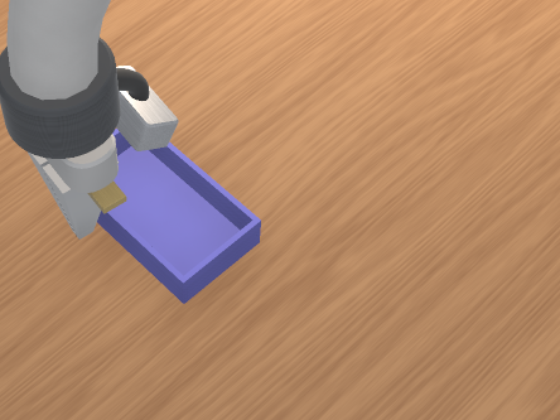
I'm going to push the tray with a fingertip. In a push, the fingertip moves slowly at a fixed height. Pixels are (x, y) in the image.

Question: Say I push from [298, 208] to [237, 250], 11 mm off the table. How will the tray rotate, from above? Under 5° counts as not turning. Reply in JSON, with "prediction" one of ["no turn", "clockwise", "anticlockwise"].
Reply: {"prediction": "clockwise"}
